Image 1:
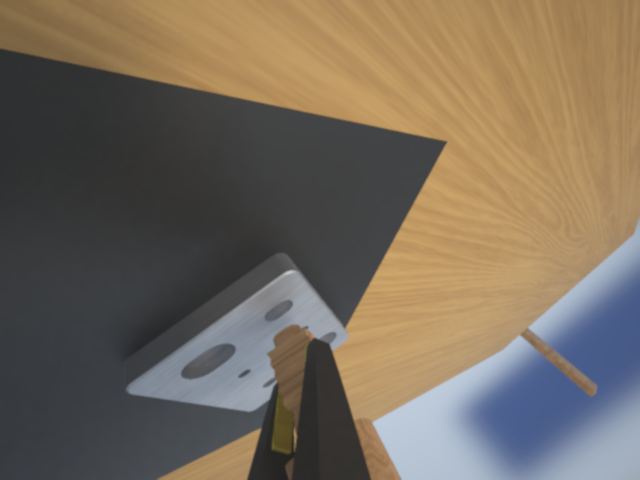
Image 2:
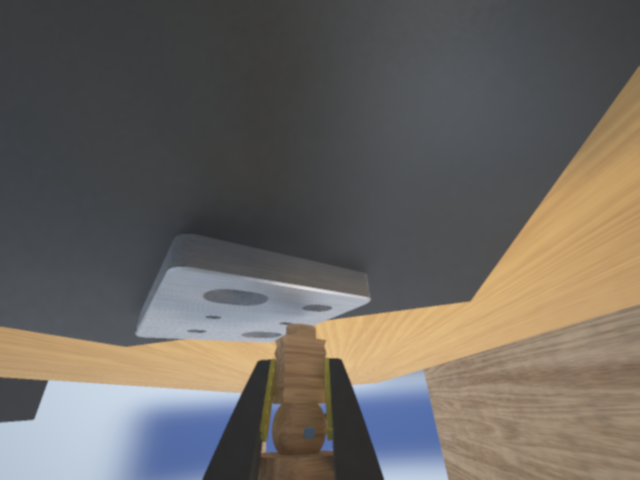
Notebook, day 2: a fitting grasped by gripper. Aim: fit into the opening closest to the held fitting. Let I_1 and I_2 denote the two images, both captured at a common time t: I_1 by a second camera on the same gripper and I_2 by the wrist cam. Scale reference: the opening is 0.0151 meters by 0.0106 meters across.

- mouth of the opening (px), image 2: (317, 308)
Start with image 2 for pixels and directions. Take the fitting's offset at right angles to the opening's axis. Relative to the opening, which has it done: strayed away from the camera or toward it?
away
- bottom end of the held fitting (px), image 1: (286, 333)
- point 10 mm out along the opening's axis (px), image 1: (288, 327)
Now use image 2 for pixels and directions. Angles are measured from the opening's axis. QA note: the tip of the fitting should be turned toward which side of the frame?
Left
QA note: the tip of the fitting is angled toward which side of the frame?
Right
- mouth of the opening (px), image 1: (278, 310)
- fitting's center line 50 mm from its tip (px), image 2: (298, 460)
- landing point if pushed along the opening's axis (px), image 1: (280, 321)
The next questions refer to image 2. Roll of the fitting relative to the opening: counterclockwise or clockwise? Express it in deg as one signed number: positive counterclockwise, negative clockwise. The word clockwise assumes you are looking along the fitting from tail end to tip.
+3
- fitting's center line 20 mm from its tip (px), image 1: (302, 372)
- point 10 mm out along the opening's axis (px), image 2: (318, 330)
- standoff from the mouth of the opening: 6.9 mm
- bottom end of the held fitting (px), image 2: (301, 327)
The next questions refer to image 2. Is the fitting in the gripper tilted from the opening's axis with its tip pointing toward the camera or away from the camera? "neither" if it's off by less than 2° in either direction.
away
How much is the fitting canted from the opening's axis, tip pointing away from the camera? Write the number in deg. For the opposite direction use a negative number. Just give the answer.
+4
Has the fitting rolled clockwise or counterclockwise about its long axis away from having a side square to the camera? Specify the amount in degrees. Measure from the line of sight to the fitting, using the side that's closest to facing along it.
clockwise, 28°
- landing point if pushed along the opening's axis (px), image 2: (300, 312)
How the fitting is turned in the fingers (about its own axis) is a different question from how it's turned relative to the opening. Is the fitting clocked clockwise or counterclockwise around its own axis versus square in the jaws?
clockwise
